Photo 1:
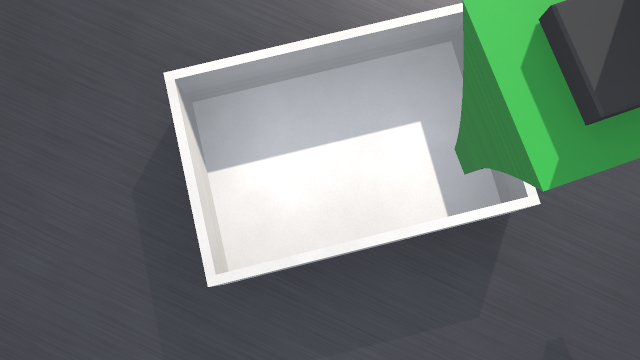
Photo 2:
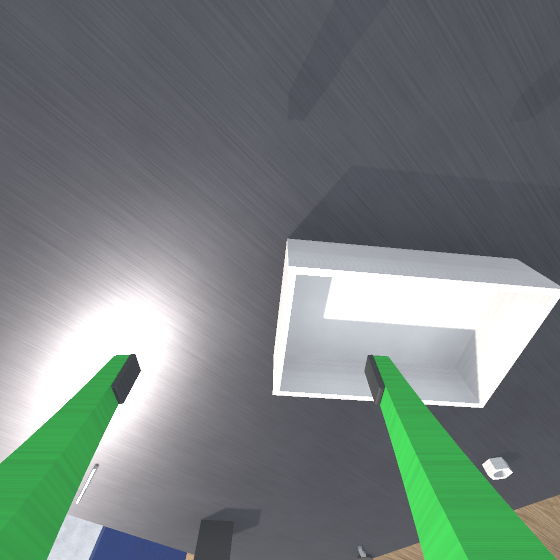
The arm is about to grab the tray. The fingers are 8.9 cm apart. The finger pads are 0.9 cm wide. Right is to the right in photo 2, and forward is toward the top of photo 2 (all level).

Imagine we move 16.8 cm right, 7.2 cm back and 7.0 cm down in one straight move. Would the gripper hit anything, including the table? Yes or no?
Yes

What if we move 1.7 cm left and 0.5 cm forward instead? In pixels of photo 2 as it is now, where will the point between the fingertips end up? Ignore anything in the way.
(206, 352)

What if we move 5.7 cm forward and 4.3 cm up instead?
(215, 309)

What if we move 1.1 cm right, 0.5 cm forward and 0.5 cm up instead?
(281, 363)
